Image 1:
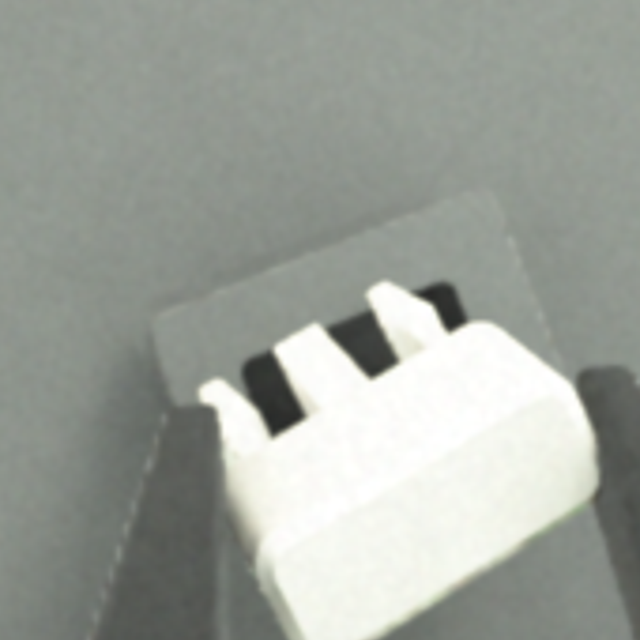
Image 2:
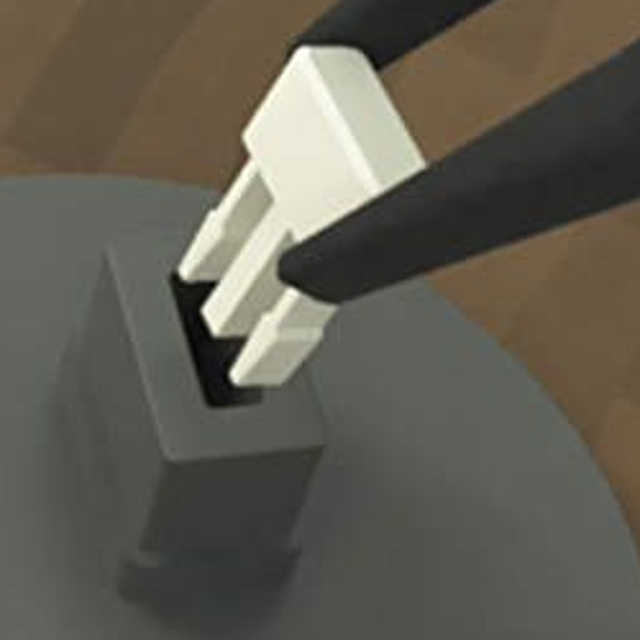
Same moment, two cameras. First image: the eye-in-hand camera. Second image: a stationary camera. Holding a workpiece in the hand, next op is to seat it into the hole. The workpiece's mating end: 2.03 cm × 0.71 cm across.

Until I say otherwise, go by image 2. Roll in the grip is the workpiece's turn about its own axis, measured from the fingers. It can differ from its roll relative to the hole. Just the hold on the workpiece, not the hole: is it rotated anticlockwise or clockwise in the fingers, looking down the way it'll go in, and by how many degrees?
Anticlockwise, 22°
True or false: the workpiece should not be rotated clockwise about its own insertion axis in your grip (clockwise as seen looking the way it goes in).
False
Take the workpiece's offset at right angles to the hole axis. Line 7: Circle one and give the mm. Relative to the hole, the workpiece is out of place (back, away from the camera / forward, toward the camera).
Forward, toward the camera, 4.8 mm
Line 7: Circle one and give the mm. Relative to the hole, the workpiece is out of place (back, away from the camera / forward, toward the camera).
Forward, toward the camera, 4.8 mm
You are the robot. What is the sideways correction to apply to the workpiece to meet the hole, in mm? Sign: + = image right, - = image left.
-1.3 mm
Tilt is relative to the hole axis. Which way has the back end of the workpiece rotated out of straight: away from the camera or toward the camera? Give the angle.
Away from the camera, 13°
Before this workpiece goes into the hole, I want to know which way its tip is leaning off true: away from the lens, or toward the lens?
Toward the lens
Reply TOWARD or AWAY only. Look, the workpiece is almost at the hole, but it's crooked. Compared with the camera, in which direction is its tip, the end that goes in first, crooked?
TOWARD
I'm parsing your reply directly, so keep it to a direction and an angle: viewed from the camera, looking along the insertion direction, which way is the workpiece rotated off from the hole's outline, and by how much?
counterclockwise 8°
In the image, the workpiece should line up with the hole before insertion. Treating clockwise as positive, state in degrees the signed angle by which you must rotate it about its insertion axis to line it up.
+8°
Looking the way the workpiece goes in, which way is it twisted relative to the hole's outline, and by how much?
Counterclockwise, 8°
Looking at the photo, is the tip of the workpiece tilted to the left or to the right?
To the left.
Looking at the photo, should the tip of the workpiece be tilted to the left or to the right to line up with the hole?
To the right.
